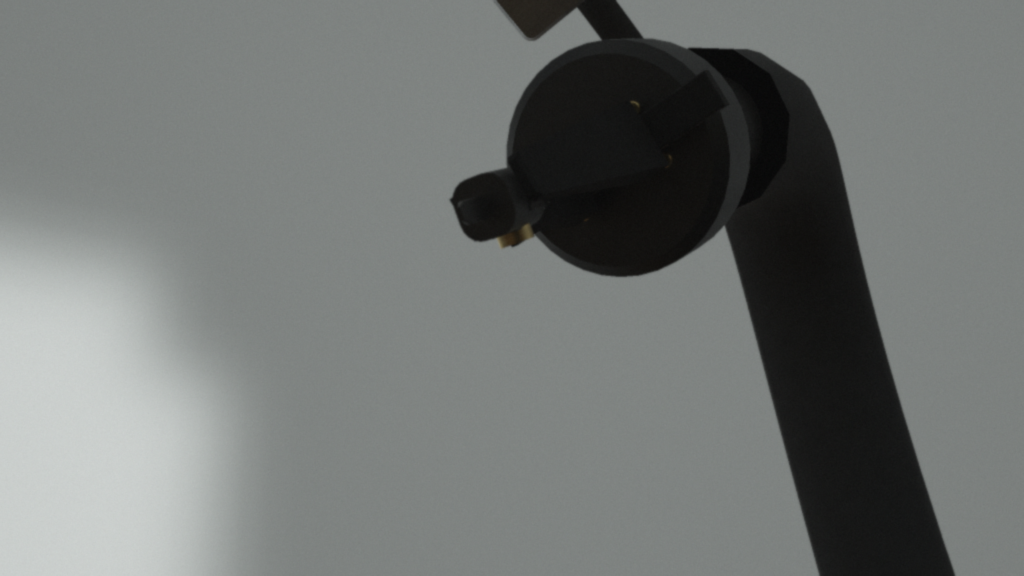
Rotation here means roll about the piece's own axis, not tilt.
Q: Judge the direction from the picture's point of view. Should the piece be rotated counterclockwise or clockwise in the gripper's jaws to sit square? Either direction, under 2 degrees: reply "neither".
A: Counterclockwise

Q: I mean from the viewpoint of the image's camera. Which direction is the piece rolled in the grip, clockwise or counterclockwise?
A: Clockwise

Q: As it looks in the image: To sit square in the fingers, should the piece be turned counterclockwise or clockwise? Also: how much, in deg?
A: 12.6 degrees counterclockwise
